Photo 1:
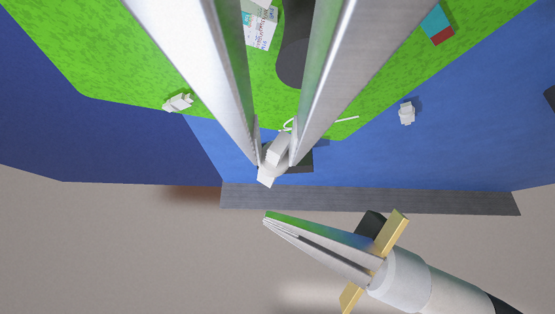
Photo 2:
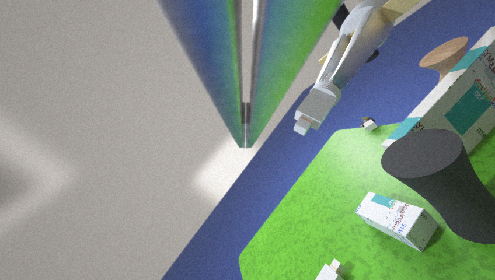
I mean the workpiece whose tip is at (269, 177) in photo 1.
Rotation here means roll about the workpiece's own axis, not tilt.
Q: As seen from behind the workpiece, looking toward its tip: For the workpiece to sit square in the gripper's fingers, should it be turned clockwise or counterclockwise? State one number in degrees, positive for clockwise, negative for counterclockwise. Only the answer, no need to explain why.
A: -30
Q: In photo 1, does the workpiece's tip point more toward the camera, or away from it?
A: away
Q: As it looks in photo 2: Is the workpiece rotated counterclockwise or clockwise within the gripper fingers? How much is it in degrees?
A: counterclockwise, 30 degrees
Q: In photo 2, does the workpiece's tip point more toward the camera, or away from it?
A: toward
